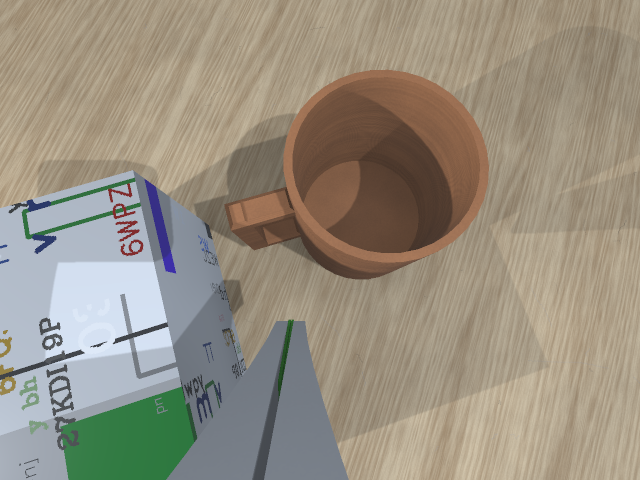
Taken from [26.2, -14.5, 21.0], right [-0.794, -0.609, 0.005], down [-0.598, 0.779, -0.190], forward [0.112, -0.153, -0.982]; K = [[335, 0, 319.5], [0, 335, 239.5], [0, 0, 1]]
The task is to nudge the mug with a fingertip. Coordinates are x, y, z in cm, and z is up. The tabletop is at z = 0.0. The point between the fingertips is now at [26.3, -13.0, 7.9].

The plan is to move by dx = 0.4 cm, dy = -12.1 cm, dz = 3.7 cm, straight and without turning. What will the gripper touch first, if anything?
Nothing
